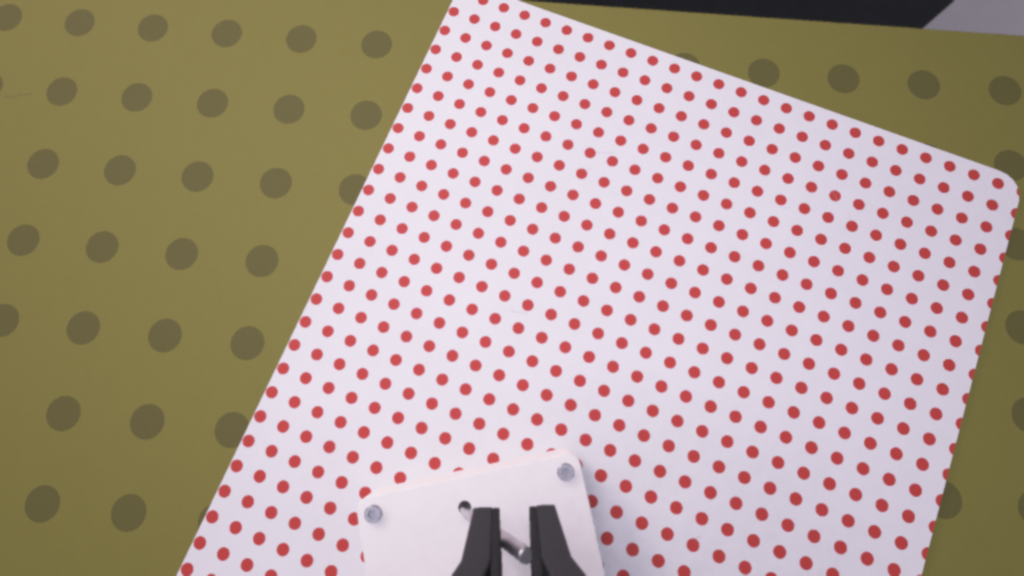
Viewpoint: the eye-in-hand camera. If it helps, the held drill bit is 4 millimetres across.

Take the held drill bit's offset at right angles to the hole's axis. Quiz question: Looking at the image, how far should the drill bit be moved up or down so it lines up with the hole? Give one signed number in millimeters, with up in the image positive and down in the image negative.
+0.9 mm
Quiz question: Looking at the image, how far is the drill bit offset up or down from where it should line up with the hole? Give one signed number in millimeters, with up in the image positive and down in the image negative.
-0.9 mm
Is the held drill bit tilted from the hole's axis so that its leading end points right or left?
Left
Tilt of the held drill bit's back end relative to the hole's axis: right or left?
Right
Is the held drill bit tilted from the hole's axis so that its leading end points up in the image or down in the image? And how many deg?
1° down
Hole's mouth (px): (464, 507)
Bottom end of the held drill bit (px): (465, 511)
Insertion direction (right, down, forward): [0.02, 0.17, 0.98]
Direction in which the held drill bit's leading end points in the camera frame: [-0.36, 0.18, 0.92]
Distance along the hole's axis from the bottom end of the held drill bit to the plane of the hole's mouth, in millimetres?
Can't tell exactly when looking along the axis: roughly 0 to 14 mm. A side view would help.
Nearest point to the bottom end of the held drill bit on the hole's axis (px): (464, 508)
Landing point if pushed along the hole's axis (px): (465, 510)
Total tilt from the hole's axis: 22°
